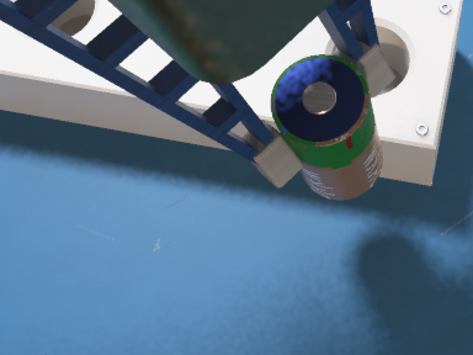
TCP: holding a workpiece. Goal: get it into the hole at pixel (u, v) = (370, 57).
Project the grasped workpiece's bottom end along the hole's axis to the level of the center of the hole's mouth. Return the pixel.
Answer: [342, 165]

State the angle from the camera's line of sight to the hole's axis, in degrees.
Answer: 27

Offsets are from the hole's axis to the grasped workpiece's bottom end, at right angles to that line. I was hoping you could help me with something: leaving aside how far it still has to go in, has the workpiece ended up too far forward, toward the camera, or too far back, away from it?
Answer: forward

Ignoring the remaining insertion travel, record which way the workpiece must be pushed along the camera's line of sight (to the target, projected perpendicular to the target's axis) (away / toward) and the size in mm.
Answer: Away, 37.3 mm

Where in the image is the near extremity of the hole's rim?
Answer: [374, 93]

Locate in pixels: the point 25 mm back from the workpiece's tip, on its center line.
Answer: [331, 132]

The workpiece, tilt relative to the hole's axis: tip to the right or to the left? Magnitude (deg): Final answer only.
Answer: 3 degrees right

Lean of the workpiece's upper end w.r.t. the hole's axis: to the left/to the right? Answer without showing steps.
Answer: left

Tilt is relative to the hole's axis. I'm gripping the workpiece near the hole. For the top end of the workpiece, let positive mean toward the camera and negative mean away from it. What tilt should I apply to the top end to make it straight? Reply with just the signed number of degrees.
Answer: -2

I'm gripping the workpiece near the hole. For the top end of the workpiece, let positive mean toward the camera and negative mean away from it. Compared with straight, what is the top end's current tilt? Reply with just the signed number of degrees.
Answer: 2

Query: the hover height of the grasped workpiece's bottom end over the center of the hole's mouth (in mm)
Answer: 4.5

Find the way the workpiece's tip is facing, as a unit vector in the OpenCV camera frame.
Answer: [0.06, 0.35, 0.93]

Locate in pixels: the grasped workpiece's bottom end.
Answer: [341, 160]
